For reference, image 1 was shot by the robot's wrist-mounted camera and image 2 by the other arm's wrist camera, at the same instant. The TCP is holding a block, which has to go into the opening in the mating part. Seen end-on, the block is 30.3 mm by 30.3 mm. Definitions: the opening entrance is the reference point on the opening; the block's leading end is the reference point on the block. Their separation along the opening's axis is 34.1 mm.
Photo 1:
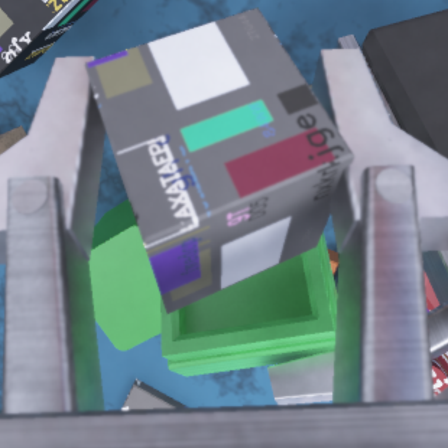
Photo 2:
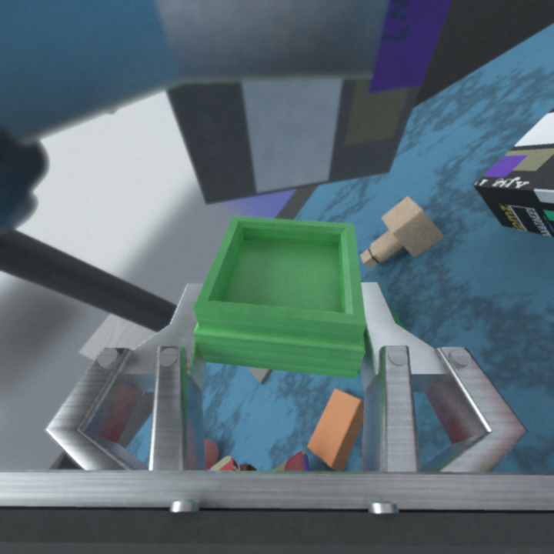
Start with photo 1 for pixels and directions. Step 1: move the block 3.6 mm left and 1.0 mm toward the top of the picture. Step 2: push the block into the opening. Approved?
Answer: Not yet. Swing the block's rear end 15.0 deg left, pivoting on its leading end. Turn it 17.9 deg clockwise, as seen from its rear end. Then make that move, and guide it straight in.

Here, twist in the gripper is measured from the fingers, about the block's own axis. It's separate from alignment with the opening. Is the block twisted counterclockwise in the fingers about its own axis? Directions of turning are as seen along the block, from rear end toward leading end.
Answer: yes

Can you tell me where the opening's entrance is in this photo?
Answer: [235, 253]

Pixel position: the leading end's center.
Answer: [212, 206]

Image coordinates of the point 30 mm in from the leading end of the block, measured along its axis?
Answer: [210, 133]

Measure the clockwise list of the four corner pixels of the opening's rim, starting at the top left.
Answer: [172, 203], [287, 181], [311, 313], [177, 333]

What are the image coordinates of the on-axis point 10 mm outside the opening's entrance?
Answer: [225, 240]

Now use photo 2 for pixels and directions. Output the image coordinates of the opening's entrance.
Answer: [286, 259]

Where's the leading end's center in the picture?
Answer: [280, 135]

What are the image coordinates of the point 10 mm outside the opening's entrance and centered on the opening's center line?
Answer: [286, 230]

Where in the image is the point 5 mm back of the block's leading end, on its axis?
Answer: [279, 108]

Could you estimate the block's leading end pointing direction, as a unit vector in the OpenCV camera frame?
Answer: [0.04, 0.51, 0.86]

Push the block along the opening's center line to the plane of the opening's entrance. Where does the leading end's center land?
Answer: [280, 267]

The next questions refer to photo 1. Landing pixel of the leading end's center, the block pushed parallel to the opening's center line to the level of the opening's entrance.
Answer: [249, 256]
